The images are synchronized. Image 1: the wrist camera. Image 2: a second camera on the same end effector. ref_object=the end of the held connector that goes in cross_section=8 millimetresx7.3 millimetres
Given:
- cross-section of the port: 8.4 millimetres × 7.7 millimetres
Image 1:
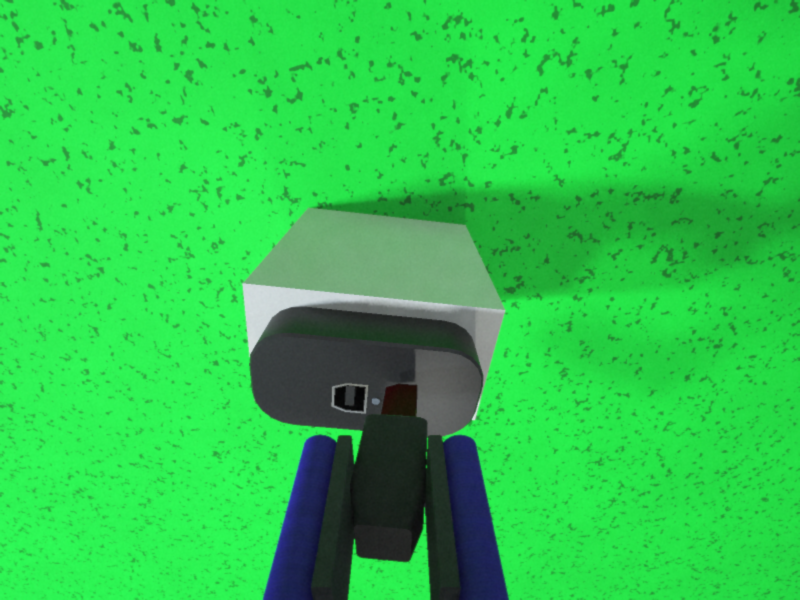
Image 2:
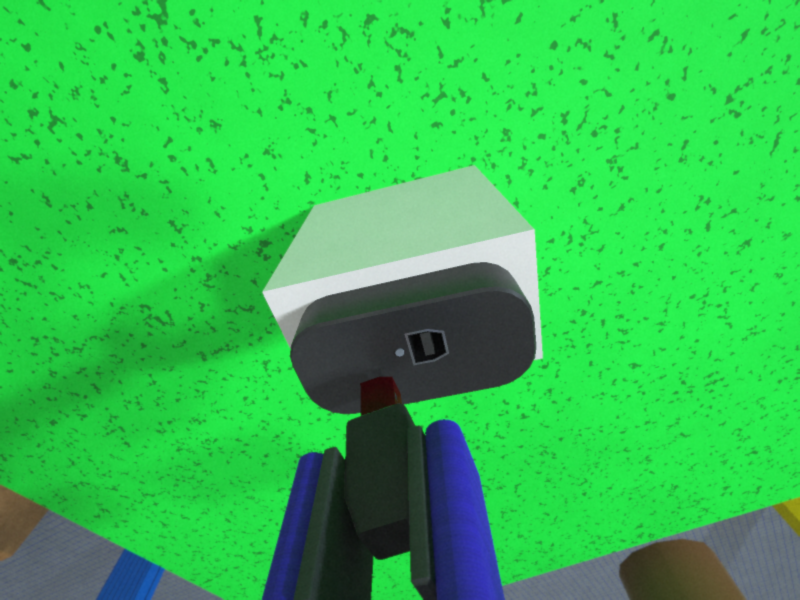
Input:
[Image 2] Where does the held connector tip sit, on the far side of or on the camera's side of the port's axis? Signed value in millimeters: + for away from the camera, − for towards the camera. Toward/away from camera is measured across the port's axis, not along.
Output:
8
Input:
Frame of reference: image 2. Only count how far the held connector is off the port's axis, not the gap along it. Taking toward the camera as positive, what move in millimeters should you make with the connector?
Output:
8 mm
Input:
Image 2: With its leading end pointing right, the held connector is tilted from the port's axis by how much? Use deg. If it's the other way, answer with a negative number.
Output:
-4.6
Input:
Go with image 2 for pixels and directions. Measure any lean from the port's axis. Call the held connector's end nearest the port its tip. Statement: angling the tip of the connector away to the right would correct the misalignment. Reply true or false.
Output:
true
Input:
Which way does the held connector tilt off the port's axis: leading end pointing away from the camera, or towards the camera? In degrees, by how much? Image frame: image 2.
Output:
away, 0.8°
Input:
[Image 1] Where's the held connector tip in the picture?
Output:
[401, 396]
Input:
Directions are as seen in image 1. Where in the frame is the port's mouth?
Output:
[349, 398]
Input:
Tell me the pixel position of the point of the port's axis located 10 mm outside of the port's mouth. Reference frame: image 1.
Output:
[343, 428]
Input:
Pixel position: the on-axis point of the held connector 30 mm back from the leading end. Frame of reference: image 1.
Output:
[385, 521]
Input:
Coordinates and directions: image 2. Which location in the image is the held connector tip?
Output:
[381, 389]
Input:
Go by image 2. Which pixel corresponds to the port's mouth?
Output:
[427, 346]
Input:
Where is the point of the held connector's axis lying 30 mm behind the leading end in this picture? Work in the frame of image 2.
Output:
[391, 517]
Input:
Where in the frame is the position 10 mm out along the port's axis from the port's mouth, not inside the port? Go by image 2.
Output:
[431, 375]
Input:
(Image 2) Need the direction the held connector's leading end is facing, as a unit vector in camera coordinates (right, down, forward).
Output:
[-0.10, -0.49, 0.87]
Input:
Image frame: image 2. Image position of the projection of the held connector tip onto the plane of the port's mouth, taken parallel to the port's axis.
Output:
[382, 376]
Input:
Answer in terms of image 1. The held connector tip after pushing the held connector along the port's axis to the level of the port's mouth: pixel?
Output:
[401, 383]
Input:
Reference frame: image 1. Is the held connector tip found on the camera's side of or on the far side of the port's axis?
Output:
camera's side
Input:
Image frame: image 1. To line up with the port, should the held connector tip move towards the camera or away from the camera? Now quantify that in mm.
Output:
away, 6 mm
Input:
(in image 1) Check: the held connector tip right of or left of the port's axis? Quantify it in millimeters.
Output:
right, 13 mm
